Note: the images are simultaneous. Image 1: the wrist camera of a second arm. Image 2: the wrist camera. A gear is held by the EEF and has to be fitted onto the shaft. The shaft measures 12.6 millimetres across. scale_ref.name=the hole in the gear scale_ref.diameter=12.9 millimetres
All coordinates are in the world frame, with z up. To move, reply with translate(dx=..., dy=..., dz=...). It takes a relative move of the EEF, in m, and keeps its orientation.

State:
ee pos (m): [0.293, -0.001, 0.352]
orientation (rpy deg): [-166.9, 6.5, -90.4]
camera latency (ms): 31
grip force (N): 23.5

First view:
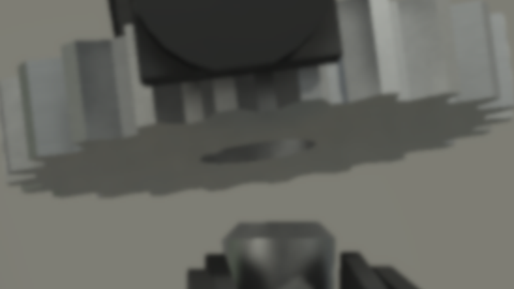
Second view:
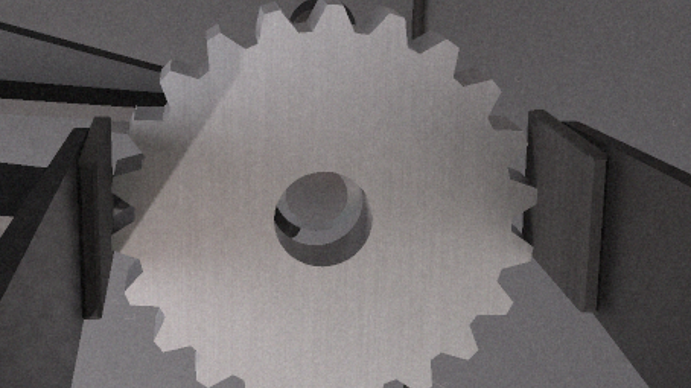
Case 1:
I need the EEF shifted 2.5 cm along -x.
translate(dx=-0.025, dy=0.000, dz=0.000)
